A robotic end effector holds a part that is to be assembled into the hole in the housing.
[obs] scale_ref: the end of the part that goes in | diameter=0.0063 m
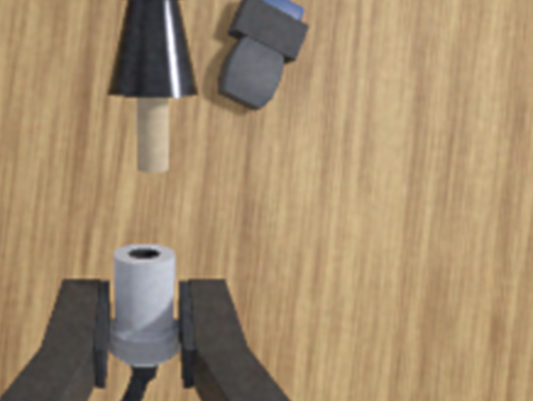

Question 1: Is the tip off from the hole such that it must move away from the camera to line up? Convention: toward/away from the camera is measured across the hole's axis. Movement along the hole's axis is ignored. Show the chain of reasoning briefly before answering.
Tip at [152, 169], hole at [144, 253]
Gap along the axis ≈ 21.1 mm
Pushed straight in, it lands at [152, 270]
Its miss has a component of 17.1 px toward the camera
Scale that way ≈ 1.64 px/mm
Offset = 17.1 / 1.64 = 10.4 mm
Answer: yes
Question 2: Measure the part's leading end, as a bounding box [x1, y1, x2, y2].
[136, 166, 168, 172]
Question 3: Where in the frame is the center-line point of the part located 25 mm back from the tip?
[152, 37]
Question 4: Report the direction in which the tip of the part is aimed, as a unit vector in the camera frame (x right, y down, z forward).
[0.00, 0.97, 0.26]
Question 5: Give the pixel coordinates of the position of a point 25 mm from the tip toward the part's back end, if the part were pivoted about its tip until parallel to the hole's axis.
[152, 37]
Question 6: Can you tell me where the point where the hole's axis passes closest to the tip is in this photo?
[144, 159]
